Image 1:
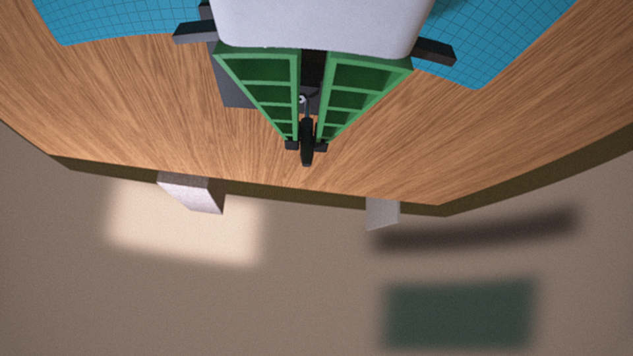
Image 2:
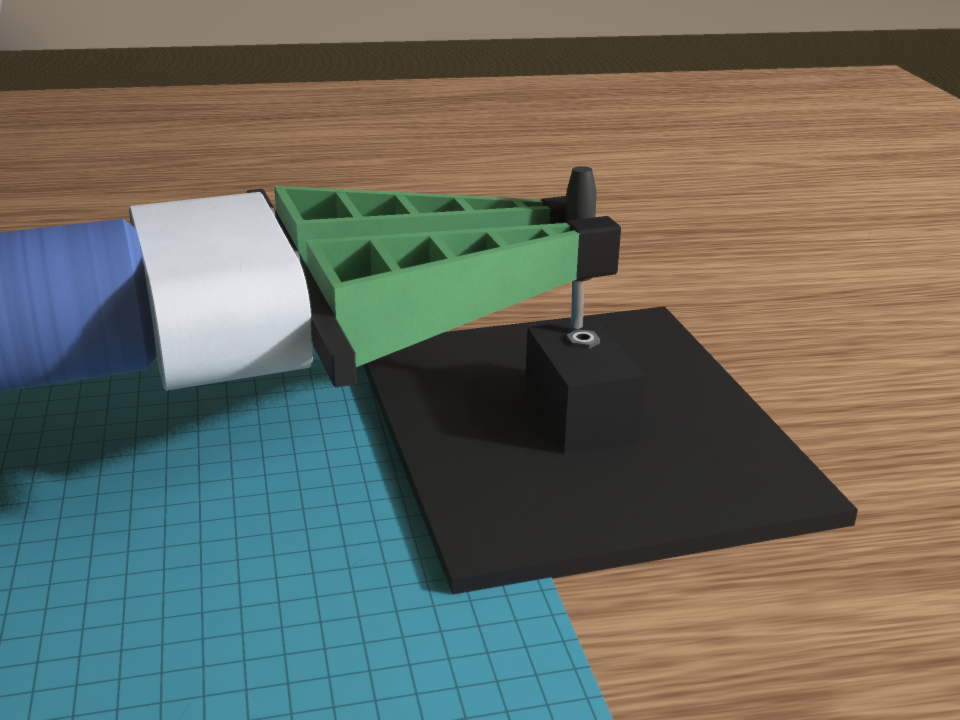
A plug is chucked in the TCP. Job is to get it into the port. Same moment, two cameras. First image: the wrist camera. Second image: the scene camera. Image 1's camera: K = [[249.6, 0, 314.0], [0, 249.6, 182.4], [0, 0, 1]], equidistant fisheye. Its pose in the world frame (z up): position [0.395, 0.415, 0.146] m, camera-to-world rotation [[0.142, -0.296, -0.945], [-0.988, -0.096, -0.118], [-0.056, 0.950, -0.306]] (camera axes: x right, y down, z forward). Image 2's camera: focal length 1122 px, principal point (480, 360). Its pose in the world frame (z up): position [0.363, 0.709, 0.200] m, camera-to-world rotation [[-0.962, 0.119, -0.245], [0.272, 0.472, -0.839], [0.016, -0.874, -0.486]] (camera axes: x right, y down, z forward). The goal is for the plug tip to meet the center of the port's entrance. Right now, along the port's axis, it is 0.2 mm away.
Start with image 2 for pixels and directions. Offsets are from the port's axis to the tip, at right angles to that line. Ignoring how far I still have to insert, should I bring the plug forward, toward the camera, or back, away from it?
I should bring it forward.
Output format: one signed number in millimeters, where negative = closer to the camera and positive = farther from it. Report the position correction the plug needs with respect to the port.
-5.9
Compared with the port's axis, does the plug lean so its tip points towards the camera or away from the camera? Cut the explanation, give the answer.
Towards
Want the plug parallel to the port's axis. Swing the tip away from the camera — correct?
Yes
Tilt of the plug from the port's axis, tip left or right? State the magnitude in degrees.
2° right
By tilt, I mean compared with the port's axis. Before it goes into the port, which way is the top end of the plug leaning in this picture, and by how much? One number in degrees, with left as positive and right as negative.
2°
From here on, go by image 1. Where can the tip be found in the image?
(307, 100)
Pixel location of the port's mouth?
(298, 99)
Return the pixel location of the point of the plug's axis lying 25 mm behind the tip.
(307, 128)
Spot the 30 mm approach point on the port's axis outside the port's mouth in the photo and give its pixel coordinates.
(295, 133)
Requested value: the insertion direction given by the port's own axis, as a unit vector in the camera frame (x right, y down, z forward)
[0.06, -0.95, 0.31]
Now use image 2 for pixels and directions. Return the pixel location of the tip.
(576, 327)
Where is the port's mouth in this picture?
(583, 336)
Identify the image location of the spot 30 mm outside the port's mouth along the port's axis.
(589, 251)
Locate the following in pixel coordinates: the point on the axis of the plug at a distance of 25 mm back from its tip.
(579, 255)
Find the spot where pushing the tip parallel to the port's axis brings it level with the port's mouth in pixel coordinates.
(576, 328)
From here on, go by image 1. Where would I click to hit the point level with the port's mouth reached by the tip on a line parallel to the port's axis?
(307, 100)
